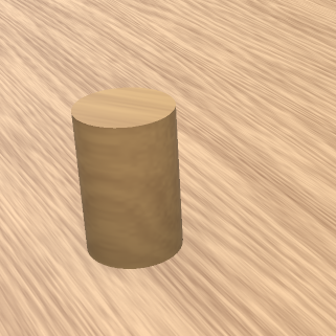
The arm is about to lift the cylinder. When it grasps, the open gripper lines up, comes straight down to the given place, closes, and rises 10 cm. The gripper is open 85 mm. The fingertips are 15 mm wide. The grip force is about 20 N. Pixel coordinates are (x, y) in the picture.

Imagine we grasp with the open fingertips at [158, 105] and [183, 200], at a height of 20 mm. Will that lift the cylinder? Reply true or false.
false
